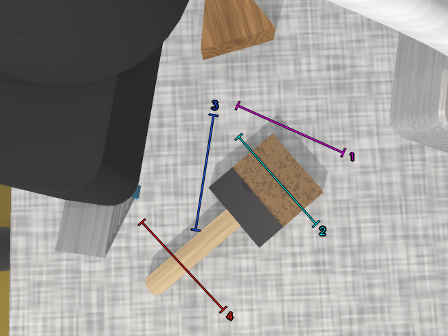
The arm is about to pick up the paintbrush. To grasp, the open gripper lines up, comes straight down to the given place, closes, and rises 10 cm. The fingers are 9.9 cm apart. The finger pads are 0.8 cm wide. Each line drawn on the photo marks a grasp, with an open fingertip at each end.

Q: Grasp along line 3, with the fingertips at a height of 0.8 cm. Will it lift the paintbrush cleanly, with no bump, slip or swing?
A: No
